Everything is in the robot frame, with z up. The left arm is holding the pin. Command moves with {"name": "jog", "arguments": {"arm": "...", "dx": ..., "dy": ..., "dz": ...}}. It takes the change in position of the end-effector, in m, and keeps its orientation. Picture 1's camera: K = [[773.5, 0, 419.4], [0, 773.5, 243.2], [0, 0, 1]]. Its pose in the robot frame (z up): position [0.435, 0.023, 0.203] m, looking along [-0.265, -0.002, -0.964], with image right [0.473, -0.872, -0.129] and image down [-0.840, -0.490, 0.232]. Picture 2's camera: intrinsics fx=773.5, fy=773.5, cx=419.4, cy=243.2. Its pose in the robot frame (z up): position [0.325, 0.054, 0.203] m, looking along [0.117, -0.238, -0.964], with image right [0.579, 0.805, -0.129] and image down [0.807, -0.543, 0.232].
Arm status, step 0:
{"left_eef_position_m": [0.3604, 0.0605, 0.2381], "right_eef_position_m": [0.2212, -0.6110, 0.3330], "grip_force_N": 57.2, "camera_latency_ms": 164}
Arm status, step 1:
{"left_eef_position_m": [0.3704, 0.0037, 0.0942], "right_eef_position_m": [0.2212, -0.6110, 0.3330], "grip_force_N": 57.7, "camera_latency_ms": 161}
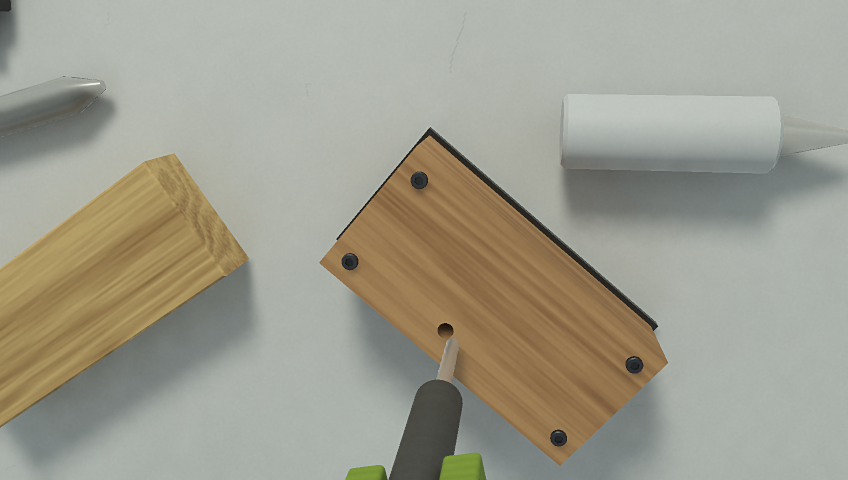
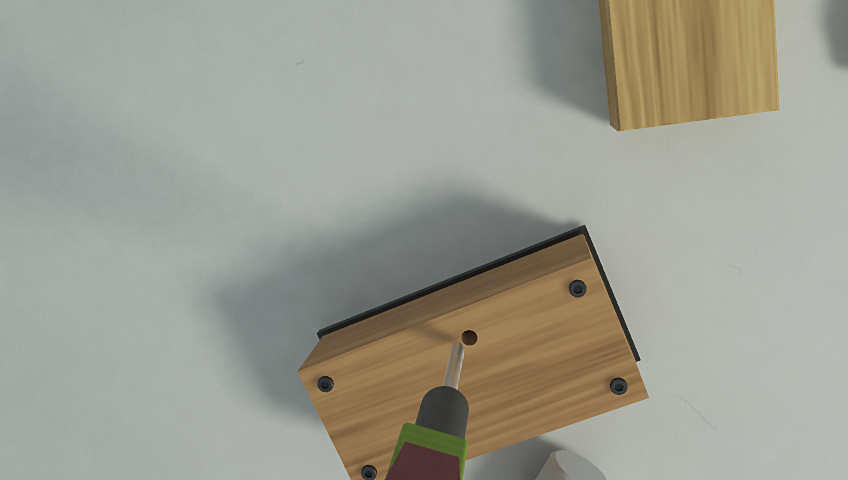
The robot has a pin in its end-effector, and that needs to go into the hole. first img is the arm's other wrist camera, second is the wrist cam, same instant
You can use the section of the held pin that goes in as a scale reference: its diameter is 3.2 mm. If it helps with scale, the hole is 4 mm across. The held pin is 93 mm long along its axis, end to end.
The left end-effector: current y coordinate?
0.0037

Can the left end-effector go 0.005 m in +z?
{"name": "jog", "arguments": {"arm": "left", "dx": 0.0000, "dy": 0.0000, "dz": 0.0050}}
